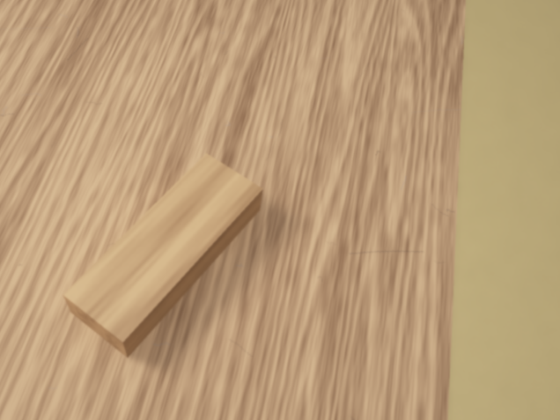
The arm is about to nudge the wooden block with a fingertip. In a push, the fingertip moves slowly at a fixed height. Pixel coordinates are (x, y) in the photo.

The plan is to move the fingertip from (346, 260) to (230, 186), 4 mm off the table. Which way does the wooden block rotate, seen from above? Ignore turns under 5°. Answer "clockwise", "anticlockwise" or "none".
anticlockwise
